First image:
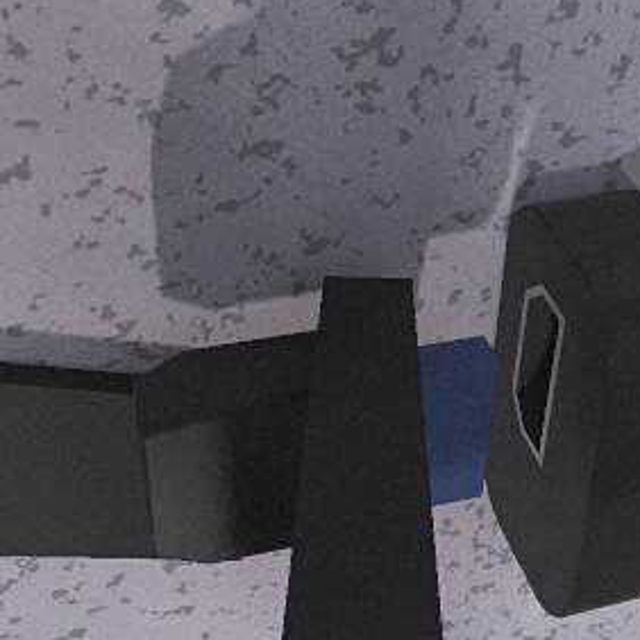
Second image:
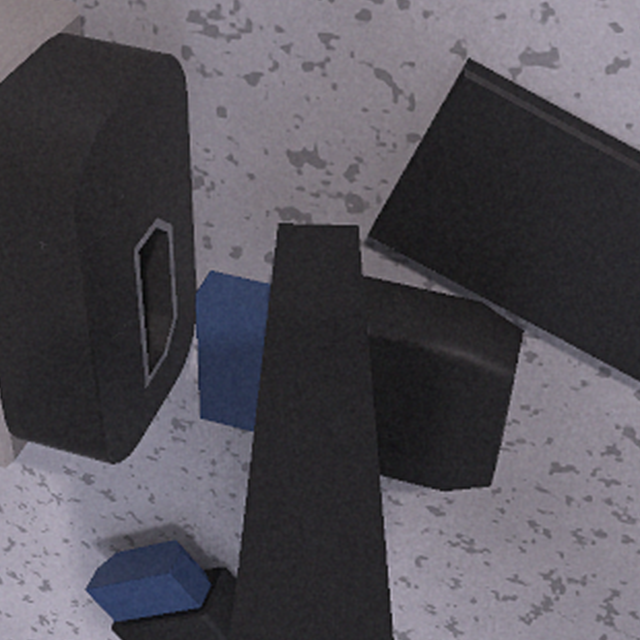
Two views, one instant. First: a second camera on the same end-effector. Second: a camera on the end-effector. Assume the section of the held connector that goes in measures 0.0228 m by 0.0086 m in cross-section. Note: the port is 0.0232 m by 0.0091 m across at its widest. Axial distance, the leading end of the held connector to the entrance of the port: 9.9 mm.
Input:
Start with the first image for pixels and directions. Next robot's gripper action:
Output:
Shift the held connector 3.7 mm up in the image and 3.9 mm away from the camera. Then push it straight in.
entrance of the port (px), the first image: [535, 368]
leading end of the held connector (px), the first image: [479, 408]
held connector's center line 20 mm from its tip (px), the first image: [323, 437]
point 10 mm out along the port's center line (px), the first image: [463, 381]
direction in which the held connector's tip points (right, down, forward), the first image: [0.95, -0.14, 0.29]
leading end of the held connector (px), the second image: [208, 338]
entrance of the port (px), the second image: [157, 296]
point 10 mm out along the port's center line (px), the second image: [224, 312]
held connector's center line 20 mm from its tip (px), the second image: [350, 372]
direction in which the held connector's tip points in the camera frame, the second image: [-0.96, -0.21, 0.16]
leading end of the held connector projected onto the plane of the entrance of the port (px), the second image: [141, 321]
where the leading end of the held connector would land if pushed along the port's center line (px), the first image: [552, 394]
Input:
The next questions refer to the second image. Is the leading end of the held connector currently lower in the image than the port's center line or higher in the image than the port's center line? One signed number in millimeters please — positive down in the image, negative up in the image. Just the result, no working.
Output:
3.9
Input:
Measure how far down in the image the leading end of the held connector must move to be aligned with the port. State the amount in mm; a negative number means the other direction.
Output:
-3.9
